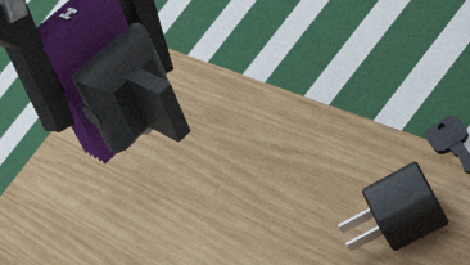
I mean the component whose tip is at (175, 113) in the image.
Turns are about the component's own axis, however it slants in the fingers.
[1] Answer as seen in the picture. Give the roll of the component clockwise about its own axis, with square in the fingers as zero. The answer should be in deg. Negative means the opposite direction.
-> -14

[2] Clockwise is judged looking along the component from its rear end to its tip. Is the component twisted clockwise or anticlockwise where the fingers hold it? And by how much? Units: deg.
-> 14° clockwise
